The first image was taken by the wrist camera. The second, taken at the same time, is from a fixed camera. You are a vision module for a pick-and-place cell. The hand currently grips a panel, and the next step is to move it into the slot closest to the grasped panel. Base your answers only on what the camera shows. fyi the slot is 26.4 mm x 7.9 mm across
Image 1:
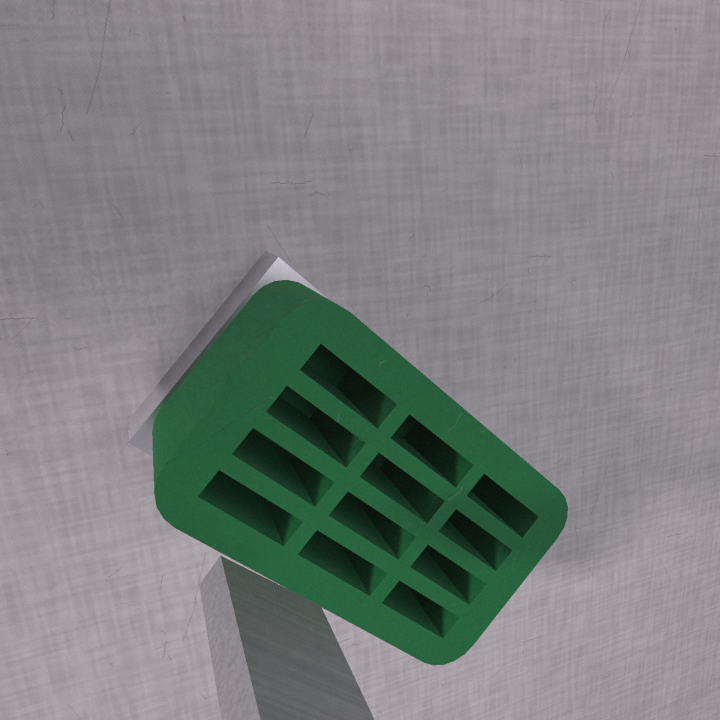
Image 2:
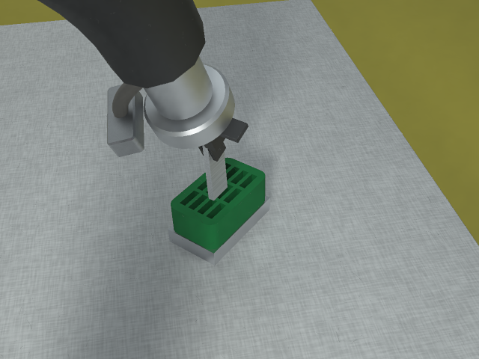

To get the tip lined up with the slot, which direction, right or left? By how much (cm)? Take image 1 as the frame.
0.3 cm right
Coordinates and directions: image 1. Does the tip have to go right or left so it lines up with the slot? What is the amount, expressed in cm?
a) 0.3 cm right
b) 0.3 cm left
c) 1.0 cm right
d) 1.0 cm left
a
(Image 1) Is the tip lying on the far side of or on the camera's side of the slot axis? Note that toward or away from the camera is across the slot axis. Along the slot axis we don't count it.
Far side
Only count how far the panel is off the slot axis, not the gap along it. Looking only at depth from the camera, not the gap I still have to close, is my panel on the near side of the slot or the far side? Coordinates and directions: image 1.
It's on the far side.
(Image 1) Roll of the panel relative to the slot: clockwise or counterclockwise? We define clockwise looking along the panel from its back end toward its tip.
Counterclockwise
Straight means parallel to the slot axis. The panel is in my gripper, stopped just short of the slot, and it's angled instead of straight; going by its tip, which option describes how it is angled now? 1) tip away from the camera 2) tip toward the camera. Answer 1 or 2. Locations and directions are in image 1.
1
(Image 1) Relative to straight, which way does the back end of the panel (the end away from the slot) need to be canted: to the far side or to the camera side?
Far side
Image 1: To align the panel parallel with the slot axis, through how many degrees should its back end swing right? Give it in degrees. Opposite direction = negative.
-1
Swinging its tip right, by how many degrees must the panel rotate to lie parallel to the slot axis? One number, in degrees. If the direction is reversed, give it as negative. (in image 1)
+1
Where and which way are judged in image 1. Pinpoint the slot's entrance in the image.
(252, 509)
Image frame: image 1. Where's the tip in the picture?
(262, 595)
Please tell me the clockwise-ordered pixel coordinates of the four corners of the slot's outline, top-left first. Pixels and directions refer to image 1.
(219, 469), (303, 521), (283, 546), (197, 496)
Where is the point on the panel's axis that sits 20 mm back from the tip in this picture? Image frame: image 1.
(285, 664)
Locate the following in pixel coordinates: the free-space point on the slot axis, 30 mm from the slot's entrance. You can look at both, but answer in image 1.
(277, 583)
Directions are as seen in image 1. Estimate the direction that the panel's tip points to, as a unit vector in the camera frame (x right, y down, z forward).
[-0.35, -0.21, 0.91]
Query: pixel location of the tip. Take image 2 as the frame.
(218, 193)
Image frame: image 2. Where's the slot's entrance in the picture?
(216, 210)
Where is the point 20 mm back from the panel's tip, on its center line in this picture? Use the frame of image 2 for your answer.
(216, 178)
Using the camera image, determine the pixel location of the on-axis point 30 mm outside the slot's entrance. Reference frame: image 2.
(214, 190)
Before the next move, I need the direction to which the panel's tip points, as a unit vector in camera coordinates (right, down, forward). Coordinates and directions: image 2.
[0.06, 0.77, 0.63]
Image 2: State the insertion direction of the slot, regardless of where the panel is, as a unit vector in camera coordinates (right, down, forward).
[0.02, 0.77, 0.64]
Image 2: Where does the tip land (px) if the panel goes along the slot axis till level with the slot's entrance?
(219, 212)
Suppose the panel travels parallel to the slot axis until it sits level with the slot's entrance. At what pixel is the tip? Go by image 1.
(241, 523)
